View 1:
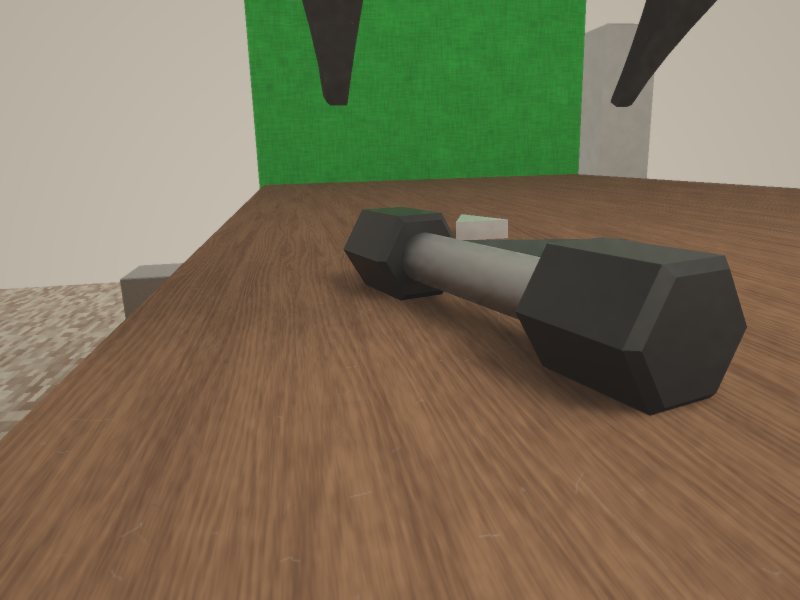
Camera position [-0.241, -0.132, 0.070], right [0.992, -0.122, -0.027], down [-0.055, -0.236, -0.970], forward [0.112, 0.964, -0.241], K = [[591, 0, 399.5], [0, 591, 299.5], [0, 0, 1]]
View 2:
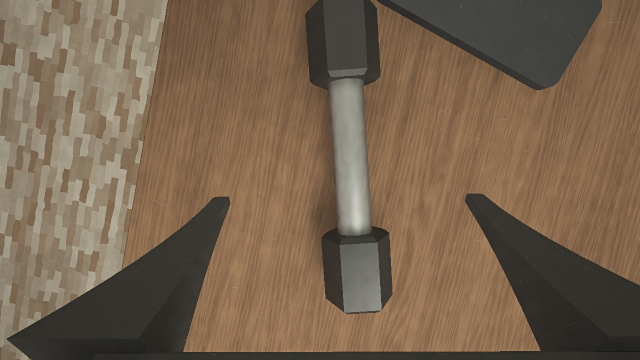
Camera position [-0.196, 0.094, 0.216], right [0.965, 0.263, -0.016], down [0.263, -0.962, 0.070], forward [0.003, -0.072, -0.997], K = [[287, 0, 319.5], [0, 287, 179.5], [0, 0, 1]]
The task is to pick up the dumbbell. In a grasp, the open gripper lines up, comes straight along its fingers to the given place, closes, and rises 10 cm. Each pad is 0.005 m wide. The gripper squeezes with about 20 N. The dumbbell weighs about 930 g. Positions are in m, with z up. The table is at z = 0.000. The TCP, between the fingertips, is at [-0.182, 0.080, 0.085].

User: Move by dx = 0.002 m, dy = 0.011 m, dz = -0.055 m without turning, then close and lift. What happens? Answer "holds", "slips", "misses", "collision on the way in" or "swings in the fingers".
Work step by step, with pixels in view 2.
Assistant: Open fingertips: [265, 172] and [432, 170]
Their height above the table: 0.030 m
Way in: clear.
The fingers overlap it by 0.003 m from their tips.
They meet a corner or a slope.
That's too steep for friction to hold.
Answer: slips

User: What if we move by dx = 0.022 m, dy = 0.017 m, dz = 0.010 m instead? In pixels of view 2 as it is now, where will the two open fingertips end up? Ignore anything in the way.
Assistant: [282, 178] and [540, 175]

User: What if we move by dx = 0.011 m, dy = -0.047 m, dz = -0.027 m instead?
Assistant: [243, 278] and [435, 276]

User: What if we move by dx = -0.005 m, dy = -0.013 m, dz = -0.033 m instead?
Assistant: [235, 211] and [422, 209]

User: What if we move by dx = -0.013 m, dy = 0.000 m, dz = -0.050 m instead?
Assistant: [235, 183] and [405, 181]

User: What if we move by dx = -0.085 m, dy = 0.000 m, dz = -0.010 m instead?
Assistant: [71, 152] and [288, 148]

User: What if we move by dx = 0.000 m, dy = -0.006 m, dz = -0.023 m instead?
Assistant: [240, 204] and [441, 202]

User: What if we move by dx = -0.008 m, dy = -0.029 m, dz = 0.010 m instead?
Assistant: [189, 262] and [439, 260]
